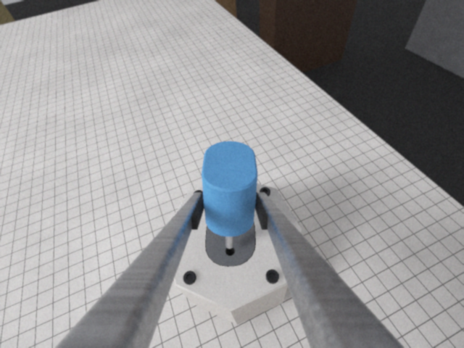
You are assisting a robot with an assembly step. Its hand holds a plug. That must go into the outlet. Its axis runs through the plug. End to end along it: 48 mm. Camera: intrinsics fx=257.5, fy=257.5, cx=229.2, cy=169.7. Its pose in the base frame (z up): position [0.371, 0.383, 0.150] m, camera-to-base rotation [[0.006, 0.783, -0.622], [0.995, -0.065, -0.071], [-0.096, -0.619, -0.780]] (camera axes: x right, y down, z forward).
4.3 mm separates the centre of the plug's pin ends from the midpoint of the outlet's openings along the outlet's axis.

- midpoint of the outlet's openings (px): (230, 234)
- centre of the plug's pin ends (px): (229, 231)
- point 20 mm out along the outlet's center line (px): (226, 218)
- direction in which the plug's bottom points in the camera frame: [0.00, 0.80, 0.60]
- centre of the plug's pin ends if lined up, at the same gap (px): (229, 231)
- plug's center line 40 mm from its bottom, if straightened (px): (220, 192)
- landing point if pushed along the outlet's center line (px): (230, 234)
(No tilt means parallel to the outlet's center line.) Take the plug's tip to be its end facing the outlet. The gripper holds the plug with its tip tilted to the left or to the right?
The tip is tilted to the left.
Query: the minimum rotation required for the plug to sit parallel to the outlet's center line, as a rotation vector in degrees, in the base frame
[5, 15, 0]
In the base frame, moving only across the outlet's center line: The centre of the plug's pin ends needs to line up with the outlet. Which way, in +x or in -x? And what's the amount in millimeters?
0.0 mm
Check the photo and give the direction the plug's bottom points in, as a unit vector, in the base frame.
[0.25, -0.09, -0.96]
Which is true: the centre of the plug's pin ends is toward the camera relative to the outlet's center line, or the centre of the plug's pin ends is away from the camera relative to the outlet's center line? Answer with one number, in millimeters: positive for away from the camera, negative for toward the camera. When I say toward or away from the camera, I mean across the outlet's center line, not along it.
0.0
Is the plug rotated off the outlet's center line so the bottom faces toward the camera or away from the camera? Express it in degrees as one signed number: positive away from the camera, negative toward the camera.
-13
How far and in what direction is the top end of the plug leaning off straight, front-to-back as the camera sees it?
13° away from the camera
